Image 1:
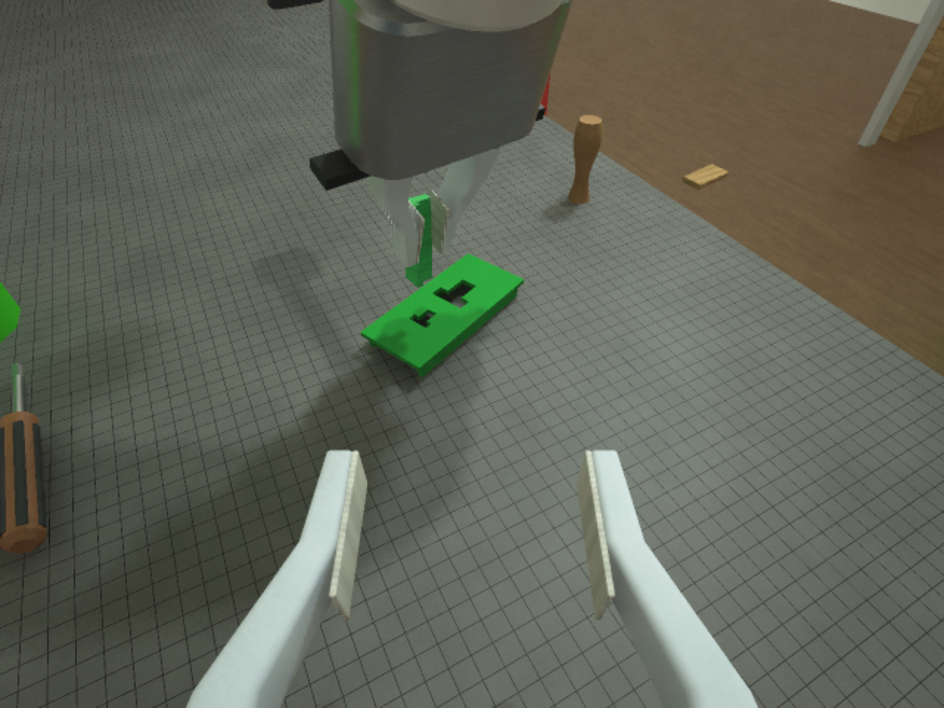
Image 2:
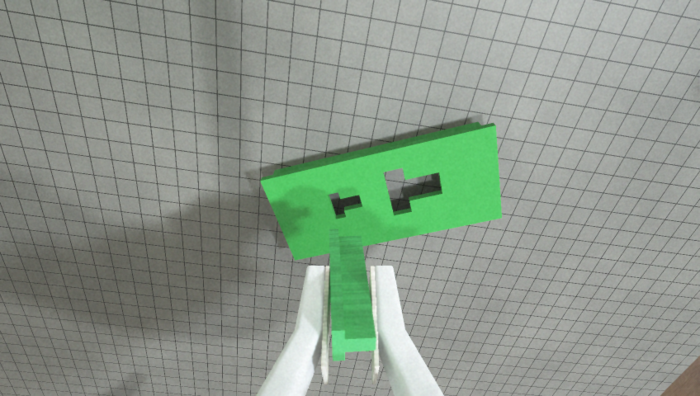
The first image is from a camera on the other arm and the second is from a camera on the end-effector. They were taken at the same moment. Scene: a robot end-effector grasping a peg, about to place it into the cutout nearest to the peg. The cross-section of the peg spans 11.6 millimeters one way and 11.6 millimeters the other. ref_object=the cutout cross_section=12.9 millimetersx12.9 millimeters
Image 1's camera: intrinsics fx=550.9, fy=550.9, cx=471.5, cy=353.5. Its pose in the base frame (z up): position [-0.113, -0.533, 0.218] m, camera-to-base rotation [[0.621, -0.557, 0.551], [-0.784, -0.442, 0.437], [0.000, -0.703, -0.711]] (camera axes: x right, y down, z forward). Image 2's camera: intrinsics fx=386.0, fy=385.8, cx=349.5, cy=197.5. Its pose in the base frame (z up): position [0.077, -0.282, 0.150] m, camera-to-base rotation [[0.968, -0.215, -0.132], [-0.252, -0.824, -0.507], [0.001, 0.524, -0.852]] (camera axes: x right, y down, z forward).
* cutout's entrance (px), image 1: (425,317)
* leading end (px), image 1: (421,279)
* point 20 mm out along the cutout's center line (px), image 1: (422,289)
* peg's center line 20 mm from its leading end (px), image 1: (419,246)
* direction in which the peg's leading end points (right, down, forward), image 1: [-0.03, 0.74, 0.67]
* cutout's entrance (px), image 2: (346,204)
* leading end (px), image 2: (345,241)
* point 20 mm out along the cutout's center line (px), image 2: (345,232)
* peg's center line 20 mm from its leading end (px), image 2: (348,278)
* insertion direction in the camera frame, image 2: [0.00, -0.52, 0.85]
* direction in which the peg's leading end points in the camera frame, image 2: [-0.06, -0.50, 0.87]
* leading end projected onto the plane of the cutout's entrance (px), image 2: (345,202)
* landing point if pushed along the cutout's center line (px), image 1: (424,316)

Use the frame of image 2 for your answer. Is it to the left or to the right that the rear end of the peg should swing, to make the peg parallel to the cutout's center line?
left

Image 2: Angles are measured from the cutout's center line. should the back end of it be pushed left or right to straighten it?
left

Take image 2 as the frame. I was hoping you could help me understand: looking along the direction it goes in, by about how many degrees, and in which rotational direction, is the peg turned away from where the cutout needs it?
15° clockwise

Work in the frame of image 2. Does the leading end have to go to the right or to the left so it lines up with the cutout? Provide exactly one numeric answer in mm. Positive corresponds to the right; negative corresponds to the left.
0

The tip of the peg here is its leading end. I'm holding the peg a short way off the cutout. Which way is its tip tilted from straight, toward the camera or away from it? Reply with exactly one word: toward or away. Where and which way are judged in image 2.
away

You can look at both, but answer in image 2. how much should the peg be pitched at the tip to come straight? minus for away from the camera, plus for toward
+2°

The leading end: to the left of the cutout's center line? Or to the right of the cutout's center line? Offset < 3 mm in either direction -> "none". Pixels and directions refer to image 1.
none
